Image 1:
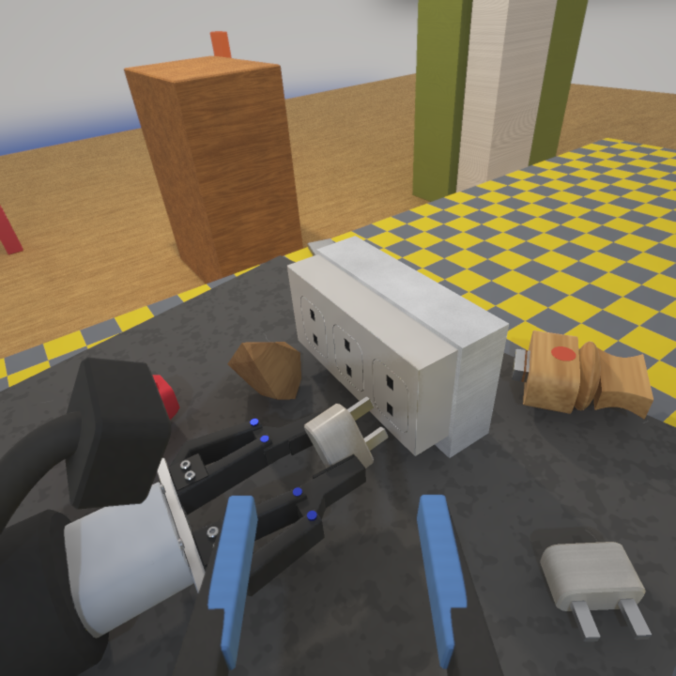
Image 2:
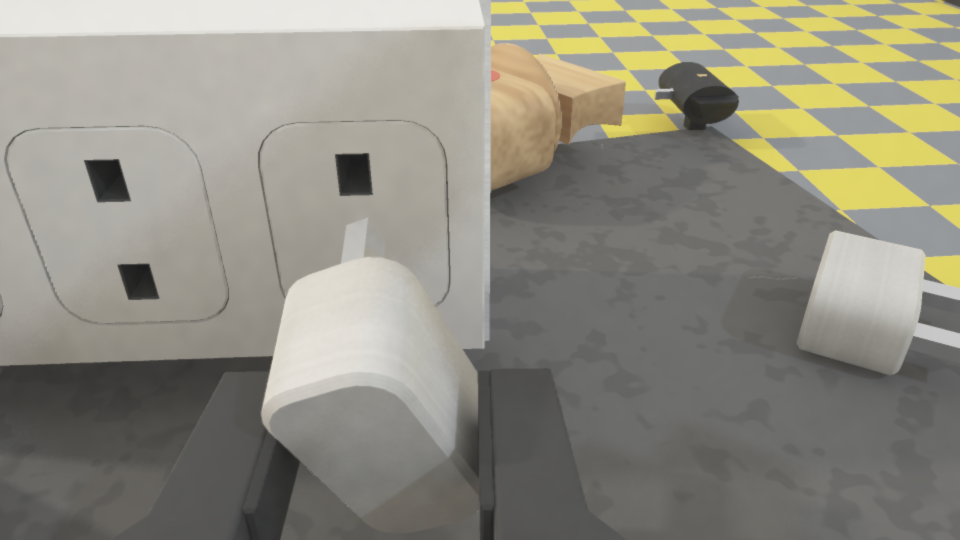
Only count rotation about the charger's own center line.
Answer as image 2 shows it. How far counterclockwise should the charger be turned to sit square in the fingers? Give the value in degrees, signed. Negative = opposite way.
-22
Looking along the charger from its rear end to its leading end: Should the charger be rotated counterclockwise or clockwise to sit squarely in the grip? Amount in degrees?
clockwise, 22 deg
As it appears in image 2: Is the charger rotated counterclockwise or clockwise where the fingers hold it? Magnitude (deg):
counterclockwise, 22 deg
